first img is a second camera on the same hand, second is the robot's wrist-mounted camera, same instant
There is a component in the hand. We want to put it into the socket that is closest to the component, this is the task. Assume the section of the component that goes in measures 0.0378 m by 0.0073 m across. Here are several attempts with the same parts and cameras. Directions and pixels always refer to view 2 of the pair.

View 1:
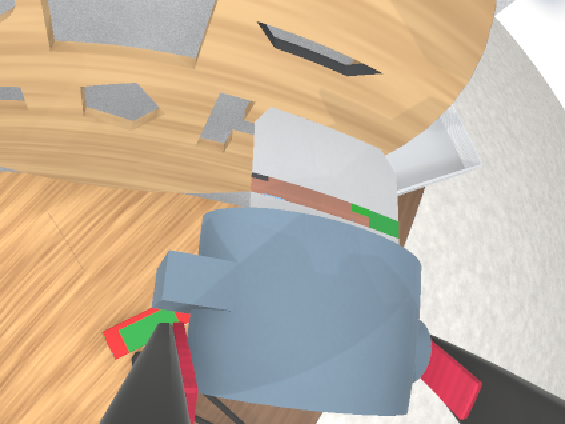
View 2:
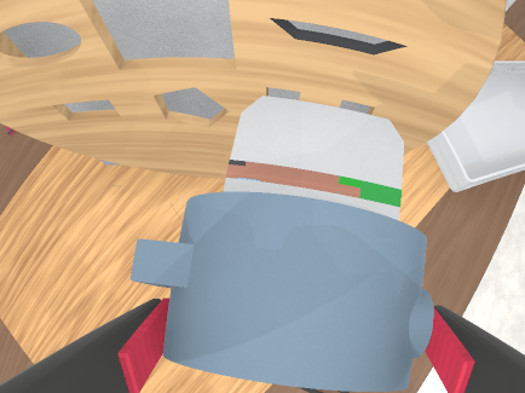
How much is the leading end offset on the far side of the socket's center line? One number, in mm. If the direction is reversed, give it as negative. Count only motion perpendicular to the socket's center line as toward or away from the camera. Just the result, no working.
0.0
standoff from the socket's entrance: 28.2 mm

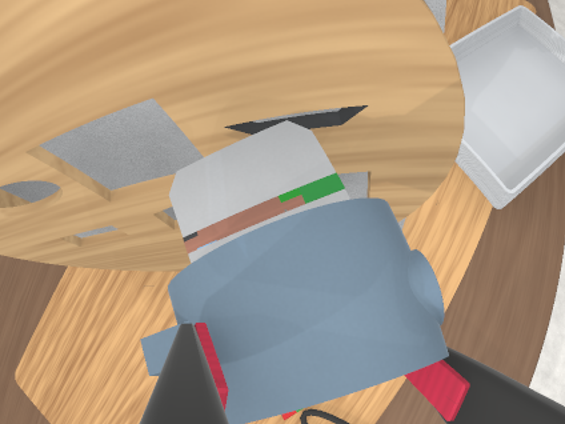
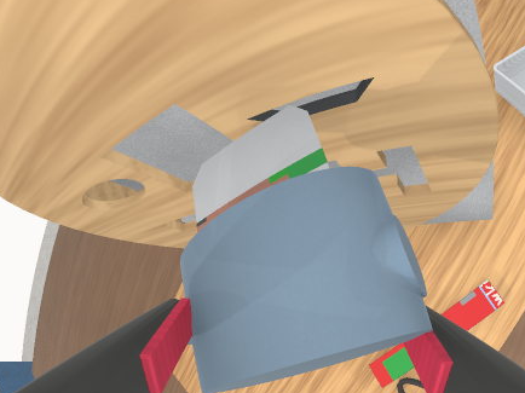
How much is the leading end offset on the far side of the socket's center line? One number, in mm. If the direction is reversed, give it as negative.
5.9
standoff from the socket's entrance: 9.1 mm

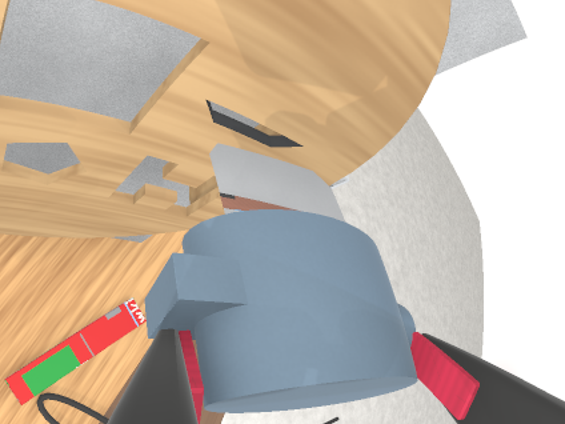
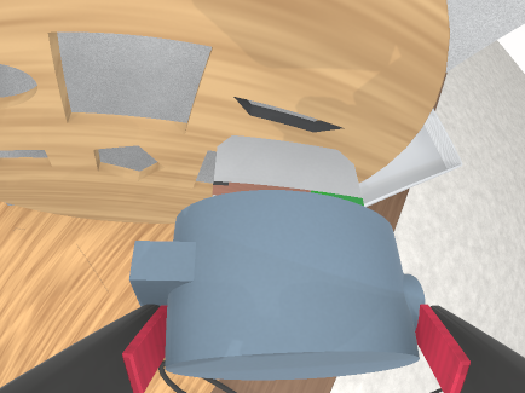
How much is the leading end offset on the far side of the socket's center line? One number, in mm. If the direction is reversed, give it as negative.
-6.7
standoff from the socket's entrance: 16.8 mm

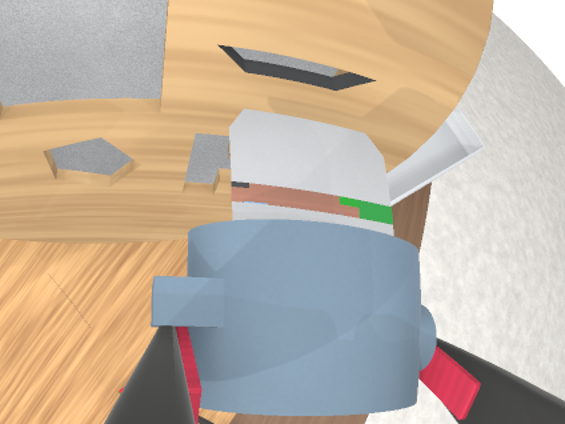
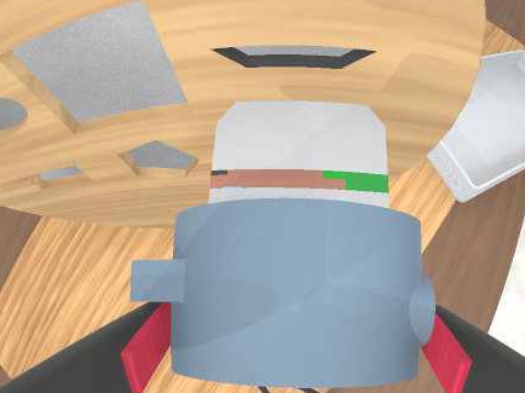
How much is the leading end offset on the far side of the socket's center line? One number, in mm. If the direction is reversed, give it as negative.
7.5
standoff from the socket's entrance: 10.9 mm

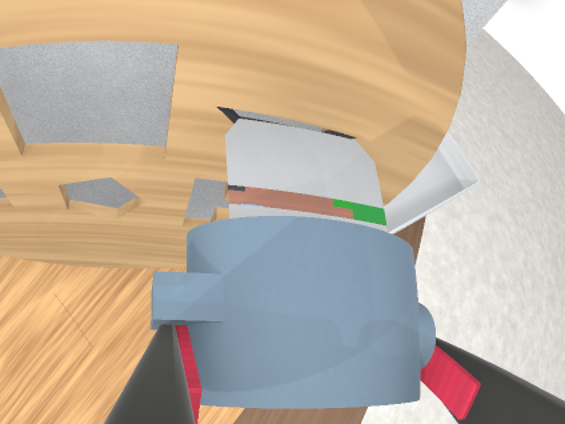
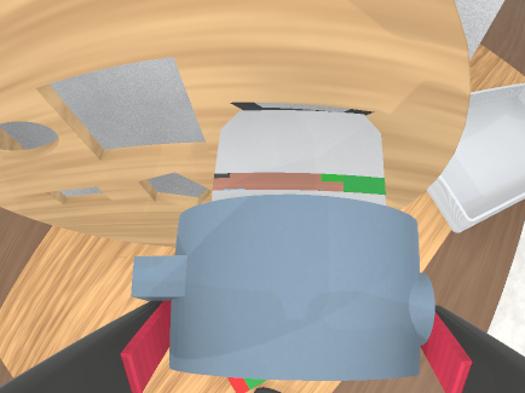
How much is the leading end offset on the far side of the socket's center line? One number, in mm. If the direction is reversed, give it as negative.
-4.9
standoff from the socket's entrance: 5.7 mm
